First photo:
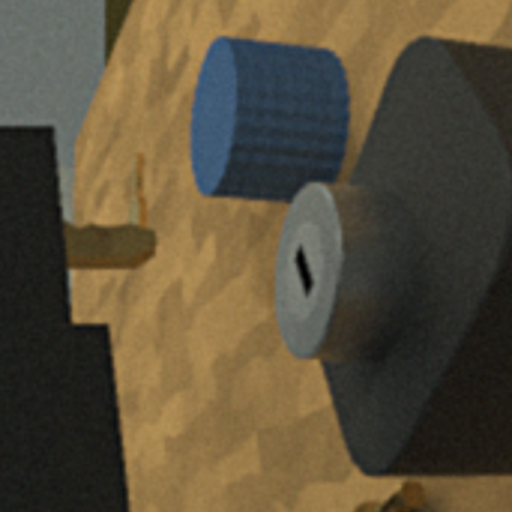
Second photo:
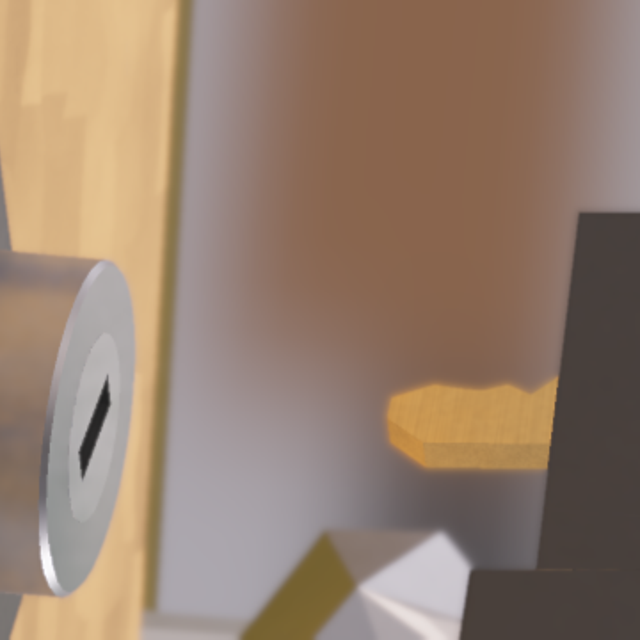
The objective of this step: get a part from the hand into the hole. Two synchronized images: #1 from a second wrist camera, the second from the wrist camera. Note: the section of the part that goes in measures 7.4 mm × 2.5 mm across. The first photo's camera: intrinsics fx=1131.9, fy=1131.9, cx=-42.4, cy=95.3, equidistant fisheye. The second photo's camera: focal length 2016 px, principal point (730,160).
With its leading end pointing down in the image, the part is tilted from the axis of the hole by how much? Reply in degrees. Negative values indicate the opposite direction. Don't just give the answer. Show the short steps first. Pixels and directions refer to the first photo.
Leading end at (154,243)
10 mm back along its center line: (79,243)
If it were straight, that would be at (80,237)
The difference has a component of 6.3 px down in the image
At about 7.64 px/mm, that's 6.3 / 7.64 = 0.8 mm
Its tail end leans asin(0.8 / 10) = 5° that way, so its leading end points up in the image
Answer: -5
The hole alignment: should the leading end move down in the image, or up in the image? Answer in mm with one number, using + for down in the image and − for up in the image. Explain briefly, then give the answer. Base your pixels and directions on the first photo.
Leading end at (154,243), hole at (304,270)
Gap along the axis ≈ 20.4 mm
Pushed straight in, it lands at (298,254)
Its miss has a component of 16.2 px up in the image
Scale that way ≈ 7.41 px/mm
Offset = 16.2 / 7.41 = 2.2 mm
Answer: +2.2
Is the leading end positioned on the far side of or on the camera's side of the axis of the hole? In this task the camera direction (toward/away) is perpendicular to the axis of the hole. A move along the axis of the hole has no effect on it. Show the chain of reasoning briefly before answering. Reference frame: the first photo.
The first photo: leading end at (154,243), hole at (304,270)
The second photo: leading end at (390,419), hole at (94,427)
Let g be the gap along the axis, d the offset away from the first photo's camera, and s the offset downward in the first photo
s ≈ -2.2 mm
In the first photo it looks 19.9 mm out along the axis: 0.93 g + 0.36 d = 19.9
In the second photo it looks -2.4 mm across the axis (down is positive): -1.0 d - 0.07 s = -2.4
Solving: g = 20.4 mm, d = 2.6 mm
Answer: far side
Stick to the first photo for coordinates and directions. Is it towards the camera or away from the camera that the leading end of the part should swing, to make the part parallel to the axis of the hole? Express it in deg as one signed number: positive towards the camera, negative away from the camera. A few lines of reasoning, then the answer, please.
If it were straight, the part would be seen about 76° from end-on
It's seen about 80° from end-on
Its tail end leans 80 - 76 = 4° away from the camera, so its leading end points towards the camera
Answer: -4
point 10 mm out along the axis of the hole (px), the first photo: (234,265)
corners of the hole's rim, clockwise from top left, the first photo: (301,242), (314,282), (307,299), (294,259)
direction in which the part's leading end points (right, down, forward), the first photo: [1.00, 0.01, 0.00]
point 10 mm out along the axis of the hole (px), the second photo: (236,439)
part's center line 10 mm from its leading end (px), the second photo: (527,421)
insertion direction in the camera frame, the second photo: [-0.99, -0.10, -0.06]
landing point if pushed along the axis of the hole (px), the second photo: (106,395)
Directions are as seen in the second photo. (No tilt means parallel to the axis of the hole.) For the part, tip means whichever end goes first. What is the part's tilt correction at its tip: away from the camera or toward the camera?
The tip needs 4° toward the camera.
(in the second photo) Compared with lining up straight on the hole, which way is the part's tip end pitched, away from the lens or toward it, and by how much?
Away from the lens, 4°
